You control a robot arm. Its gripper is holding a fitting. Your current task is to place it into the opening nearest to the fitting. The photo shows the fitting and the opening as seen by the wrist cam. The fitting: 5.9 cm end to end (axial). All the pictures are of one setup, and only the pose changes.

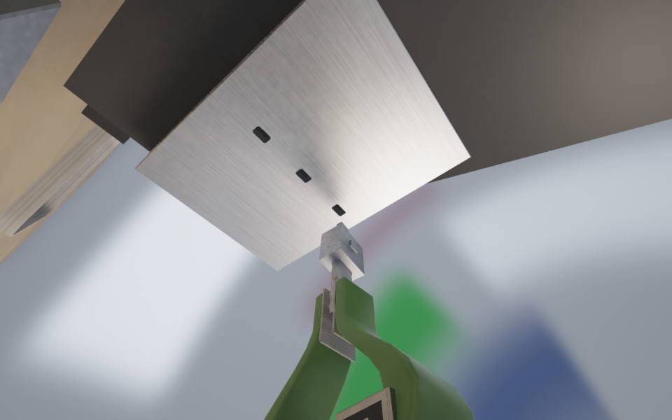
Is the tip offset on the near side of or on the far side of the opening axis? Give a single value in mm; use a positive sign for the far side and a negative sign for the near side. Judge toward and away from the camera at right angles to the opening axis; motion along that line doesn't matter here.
3.3
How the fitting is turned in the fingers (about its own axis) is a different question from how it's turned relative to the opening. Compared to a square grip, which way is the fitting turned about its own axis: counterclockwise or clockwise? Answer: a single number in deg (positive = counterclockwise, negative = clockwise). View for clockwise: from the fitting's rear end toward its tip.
-11.7
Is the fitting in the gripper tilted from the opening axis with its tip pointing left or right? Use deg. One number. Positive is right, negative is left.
2.1
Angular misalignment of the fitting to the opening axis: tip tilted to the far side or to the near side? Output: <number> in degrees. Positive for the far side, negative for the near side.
7.0
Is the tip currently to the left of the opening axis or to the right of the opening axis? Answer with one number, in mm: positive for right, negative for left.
1.7
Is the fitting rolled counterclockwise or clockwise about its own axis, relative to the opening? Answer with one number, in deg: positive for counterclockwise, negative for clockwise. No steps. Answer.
-2.7
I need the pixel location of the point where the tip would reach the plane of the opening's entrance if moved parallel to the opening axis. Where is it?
(342, 215)
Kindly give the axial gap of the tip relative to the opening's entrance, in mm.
9.1 mm

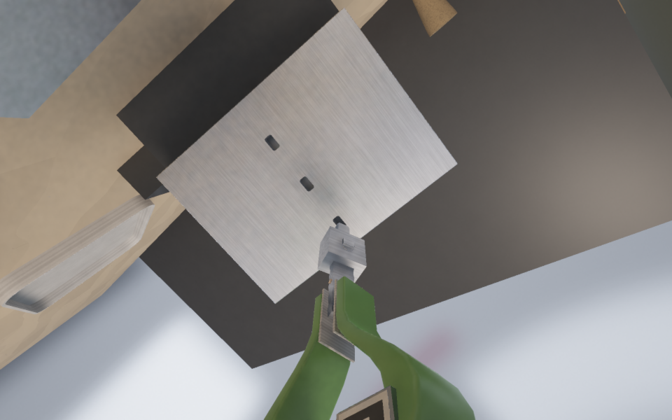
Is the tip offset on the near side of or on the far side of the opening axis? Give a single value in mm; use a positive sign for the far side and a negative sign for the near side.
-1.1
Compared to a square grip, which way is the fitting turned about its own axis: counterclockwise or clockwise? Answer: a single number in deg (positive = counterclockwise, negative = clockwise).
16.6
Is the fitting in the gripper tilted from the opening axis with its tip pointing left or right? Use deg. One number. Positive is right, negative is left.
2.6
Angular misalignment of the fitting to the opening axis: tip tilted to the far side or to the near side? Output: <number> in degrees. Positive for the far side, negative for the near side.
-18.7
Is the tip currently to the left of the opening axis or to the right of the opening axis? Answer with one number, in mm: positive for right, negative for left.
1.3
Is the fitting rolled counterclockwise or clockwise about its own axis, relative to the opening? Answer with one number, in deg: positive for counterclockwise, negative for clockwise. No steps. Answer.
24.5
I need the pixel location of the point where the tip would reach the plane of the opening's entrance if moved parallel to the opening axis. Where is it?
(342, 221)
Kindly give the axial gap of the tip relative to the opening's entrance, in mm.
10.7 mm

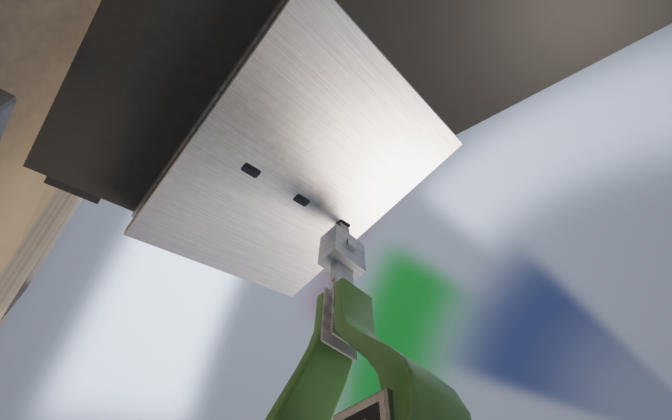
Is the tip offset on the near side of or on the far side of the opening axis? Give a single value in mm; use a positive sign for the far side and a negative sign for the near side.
0.0
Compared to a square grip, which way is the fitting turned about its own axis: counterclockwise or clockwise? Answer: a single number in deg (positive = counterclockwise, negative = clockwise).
0.0
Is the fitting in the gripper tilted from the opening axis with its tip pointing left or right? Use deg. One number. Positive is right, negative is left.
11.0
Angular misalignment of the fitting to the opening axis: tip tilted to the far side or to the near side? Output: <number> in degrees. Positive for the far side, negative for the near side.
10.6
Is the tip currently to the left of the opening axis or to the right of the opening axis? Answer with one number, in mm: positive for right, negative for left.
-0.5
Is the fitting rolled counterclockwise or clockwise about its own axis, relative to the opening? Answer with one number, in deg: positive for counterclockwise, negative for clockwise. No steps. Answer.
0.0
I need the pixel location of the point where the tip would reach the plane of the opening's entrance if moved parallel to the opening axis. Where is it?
(342, 225)
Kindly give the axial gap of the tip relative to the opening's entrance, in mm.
0.9 mm

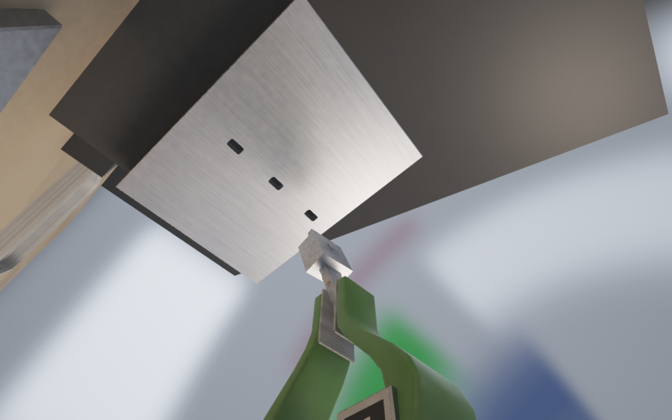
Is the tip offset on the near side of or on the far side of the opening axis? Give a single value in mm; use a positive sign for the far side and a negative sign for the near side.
-2.4
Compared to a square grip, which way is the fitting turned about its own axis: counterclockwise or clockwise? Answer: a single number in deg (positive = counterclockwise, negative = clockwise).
-2.8
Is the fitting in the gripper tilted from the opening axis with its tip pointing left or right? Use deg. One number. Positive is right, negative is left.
-9.9
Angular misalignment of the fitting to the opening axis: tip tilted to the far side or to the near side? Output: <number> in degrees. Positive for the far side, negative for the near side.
0.9
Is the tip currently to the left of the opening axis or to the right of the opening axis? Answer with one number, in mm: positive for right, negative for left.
0.7
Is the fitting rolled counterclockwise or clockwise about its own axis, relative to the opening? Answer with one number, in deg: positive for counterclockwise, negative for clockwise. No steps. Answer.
5.9
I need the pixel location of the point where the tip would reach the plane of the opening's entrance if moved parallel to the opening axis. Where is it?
(311, 211)
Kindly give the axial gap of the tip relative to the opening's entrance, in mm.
21.3 mm

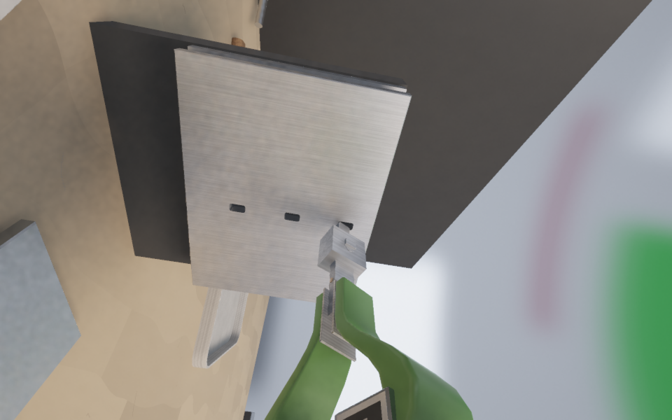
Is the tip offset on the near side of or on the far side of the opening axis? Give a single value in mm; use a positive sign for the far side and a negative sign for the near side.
-0.2
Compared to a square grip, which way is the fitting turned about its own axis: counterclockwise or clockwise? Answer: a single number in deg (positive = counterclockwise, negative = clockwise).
7.7
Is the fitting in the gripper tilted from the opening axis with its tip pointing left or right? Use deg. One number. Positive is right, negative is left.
0.0
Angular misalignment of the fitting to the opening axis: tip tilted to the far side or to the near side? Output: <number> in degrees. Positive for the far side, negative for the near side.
0.0
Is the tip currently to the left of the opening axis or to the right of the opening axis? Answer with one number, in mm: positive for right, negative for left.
-1.5
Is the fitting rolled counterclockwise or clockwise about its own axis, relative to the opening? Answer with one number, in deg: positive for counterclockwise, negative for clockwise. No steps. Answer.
-24.8
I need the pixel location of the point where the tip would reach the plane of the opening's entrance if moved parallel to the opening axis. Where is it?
(342, 225)
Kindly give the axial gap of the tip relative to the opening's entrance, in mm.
0.5 mm
